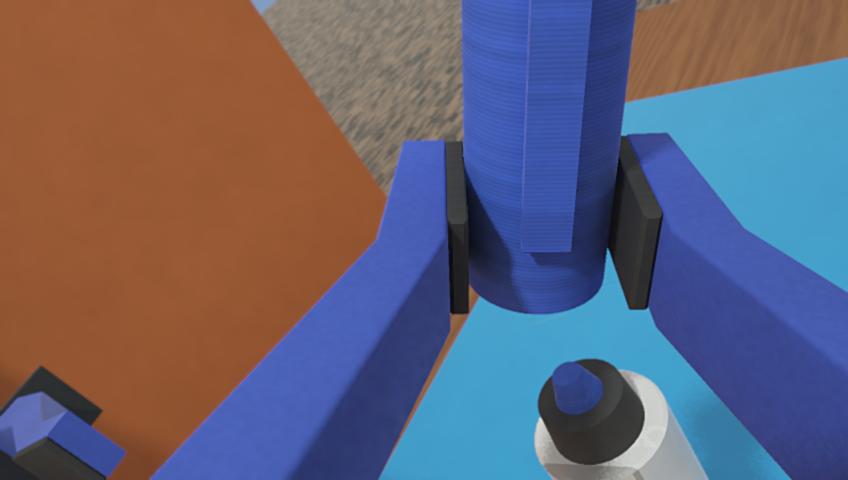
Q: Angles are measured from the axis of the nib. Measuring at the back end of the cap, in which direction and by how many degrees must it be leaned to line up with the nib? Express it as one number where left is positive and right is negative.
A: +26°

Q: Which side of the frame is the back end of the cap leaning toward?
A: Right

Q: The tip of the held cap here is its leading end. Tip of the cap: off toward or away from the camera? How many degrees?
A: Away, 7°

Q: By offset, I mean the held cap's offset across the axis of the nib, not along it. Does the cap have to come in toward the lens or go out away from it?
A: out

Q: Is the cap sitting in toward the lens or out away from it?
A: in

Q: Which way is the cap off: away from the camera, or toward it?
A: toward

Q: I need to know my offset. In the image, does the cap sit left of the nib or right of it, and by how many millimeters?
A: Right of it, 3.7 mm
